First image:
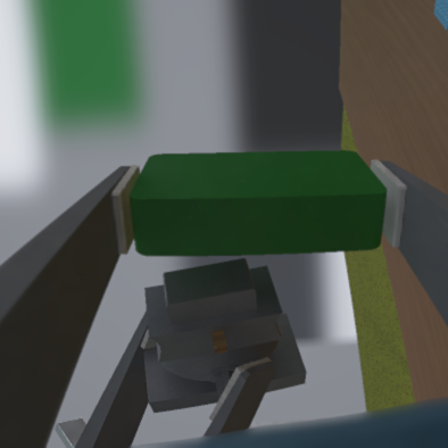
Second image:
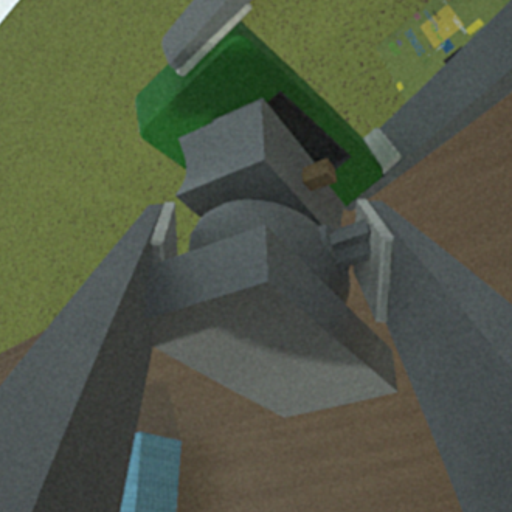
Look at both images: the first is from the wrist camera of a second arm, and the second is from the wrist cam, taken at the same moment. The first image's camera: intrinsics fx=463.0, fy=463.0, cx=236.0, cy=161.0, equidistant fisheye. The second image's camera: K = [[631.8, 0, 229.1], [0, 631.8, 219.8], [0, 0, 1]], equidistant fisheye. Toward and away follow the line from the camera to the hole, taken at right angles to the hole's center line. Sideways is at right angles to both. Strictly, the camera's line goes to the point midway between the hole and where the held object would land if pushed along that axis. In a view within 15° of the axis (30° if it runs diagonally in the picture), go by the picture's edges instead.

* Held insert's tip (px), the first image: (207, 280)
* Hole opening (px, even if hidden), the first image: (267, 232)
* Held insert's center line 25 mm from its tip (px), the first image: (215, 328)
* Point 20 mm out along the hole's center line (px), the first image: (266, 292)
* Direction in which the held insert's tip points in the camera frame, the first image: [-0.06, -0.81, -0.59]
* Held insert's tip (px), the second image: (266, 141)
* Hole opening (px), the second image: (292, 147)
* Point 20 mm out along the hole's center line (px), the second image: (315, 194)
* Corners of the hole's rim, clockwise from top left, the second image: (232, 138), (279, 94), (347, 156), (302, 194)
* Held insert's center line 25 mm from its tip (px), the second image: (271, 233)
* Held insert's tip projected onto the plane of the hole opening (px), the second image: (251, 109)
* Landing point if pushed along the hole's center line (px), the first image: (204, 235)
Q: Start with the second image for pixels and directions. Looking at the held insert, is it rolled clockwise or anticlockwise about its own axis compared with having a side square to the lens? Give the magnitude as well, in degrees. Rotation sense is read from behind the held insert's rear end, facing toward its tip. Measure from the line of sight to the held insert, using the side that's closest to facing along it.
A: 27° anticlockwise
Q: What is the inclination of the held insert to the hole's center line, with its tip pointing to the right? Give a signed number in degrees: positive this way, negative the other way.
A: +15
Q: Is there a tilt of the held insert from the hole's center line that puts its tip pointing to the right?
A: Yes
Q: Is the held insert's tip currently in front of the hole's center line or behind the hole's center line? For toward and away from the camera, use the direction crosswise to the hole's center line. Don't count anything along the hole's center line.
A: In front
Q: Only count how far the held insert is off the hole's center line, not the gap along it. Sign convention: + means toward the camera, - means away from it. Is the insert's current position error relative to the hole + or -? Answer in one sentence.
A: The error is +.
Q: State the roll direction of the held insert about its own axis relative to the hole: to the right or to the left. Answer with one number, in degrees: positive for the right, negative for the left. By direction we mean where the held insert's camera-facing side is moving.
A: +10
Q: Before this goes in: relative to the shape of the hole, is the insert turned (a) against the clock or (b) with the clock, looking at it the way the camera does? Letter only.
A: b
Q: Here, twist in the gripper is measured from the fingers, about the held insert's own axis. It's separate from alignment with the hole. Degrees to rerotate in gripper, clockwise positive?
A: +31°
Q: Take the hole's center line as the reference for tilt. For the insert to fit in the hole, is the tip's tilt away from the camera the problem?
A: No
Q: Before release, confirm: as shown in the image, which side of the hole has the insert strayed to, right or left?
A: Left
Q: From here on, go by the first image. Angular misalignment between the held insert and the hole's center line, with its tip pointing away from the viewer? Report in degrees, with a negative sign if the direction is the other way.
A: -17
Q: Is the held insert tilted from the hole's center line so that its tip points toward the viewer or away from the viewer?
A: Toward
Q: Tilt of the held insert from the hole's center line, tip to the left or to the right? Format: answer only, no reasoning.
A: Left
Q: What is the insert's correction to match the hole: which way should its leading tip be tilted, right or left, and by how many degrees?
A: Right, 3 degrees
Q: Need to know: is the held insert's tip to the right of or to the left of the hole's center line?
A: Left
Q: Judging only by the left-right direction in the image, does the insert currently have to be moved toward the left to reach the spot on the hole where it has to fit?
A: No
